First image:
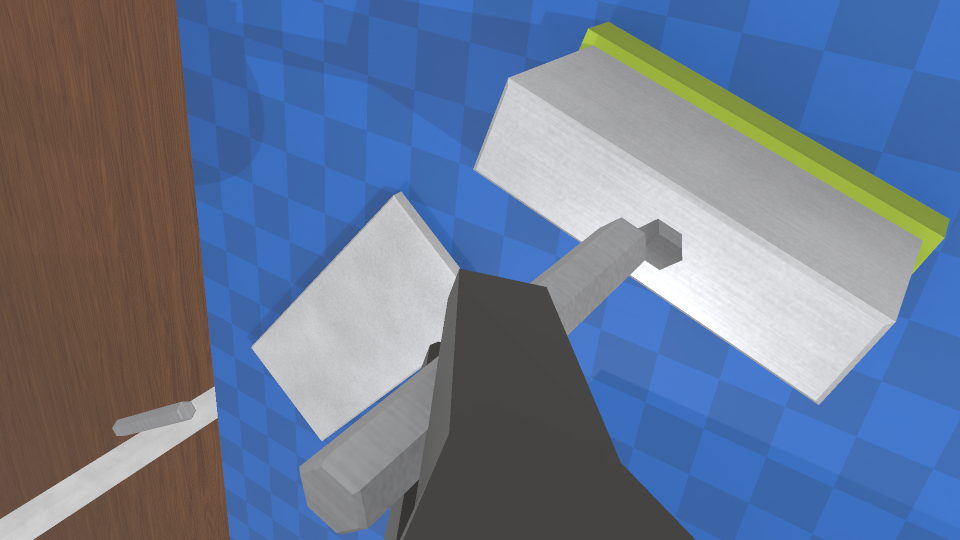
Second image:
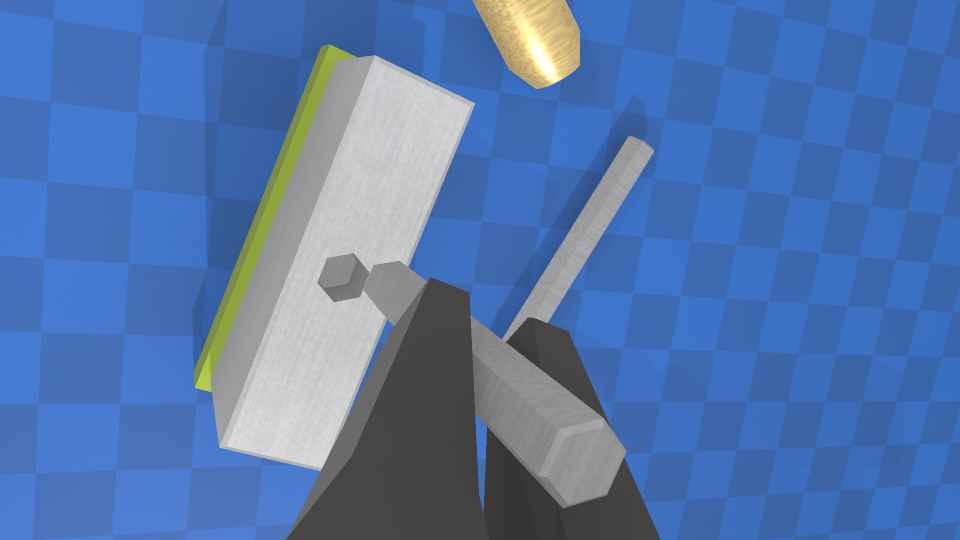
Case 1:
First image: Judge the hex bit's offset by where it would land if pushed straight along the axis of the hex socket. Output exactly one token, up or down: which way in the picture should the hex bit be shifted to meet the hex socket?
down
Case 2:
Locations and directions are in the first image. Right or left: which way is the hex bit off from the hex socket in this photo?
It's off to the left.
